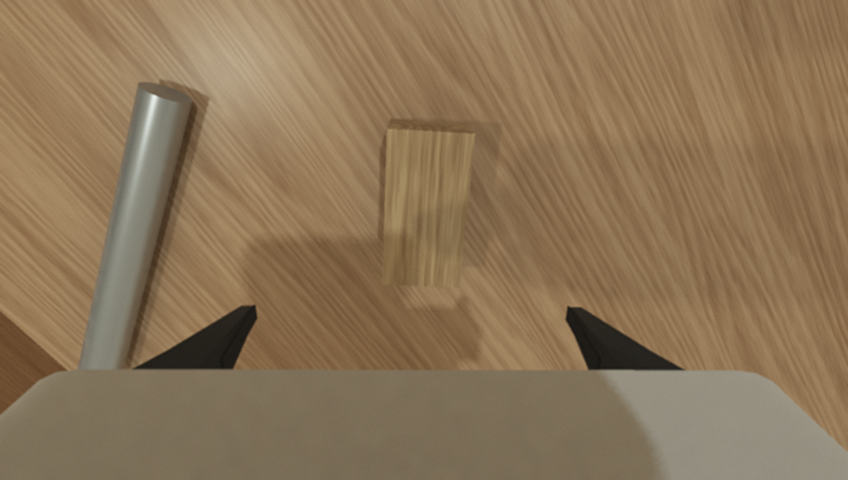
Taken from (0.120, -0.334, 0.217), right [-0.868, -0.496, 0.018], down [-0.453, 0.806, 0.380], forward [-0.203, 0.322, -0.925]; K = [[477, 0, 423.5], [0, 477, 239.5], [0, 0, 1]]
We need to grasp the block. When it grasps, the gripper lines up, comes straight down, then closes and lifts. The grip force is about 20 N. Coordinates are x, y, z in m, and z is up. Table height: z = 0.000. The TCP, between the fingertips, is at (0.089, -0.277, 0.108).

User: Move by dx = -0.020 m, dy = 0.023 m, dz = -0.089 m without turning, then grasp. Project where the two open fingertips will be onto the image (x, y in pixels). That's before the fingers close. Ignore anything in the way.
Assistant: (338, 267) and (516, 268)

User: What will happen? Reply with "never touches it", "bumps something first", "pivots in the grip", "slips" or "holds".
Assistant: holds
